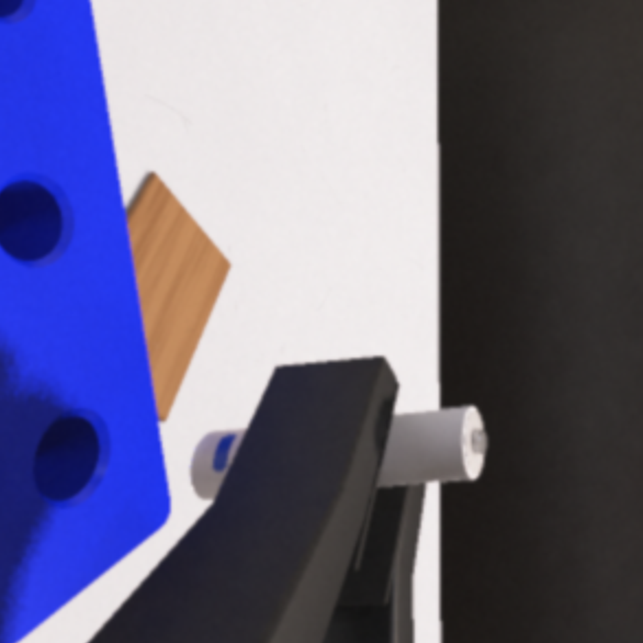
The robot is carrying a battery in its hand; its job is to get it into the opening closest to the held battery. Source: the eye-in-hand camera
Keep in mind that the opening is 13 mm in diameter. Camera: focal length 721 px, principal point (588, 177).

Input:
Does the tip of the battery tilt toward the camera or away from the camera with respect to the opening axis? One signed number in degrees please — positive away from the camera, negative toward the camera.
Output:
0
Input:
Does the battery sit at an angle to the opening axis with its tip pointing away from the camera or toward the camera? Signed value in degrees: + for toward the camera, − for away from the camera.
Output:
0
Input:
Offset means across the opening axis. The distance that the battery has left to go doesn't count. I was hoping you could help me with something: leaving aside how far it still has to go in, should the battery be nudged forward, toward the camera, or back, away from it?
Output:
forward
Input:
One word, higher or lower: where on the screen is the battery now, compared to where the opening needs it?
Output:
lower
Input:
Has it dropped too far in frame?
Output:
Yes
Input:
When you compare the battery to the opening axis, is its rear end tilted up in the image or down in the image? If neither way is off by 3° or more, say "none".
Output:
none
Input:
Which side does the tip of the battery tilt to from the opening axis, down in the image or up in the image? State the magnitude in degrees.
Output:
0°
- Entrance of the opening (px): (74, 456)
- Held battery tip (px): (209, 465)
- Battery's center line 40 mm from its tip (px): (450, 444)
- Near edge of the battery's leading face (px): (188, 467)
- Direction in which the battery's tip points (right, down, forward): [-0.99, 0.12, 0.11]
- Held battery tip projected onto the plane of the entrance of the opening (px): (84, 475)
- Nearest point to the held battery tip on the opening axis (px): (200, 445)
